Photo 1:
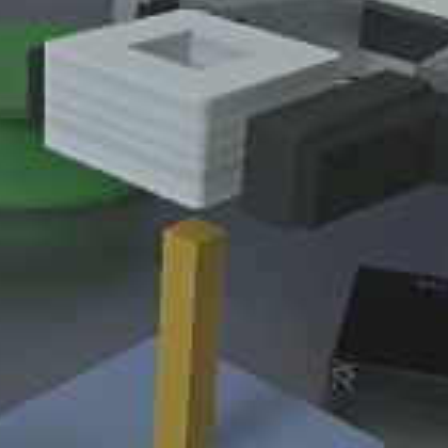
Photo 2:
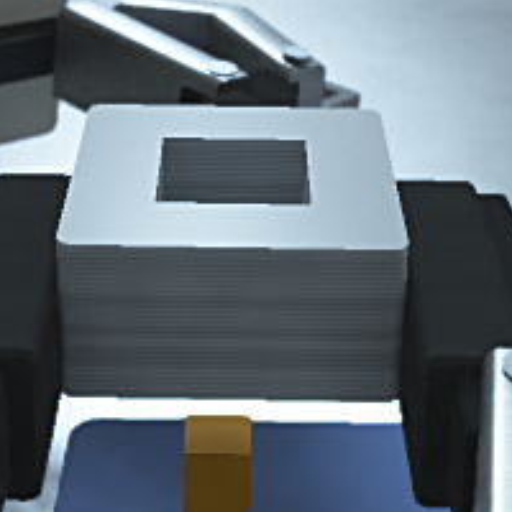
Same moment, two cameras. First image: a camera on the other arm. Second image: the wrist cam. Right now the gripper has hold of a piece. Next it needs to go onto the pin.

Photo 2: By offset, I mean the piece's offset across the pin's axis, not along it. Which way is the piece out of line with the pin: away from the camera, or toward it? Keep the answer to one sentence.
It is out of line away from the camera.

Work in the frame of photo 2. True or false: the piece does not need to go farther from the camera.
True

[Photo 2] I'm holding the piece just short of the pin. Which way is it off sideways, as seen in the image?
Right.

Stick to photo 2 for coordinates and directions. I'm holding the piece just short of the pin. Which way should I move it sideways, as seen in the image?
Left.
